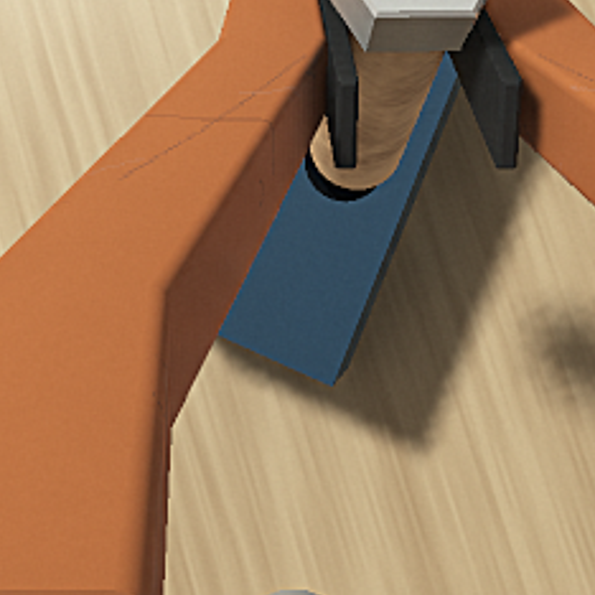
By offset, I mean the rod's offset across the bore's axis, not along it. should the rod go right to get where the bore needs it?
no
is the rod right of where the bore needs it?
yes
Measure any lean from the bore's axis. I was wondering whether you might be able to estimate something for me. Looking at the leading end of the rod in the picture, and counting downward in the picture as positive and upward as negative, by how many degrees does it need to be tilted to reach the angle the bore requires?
-13°
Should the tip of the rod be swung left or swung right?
It should be swung right.
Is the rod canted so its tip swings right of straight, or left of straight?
Left
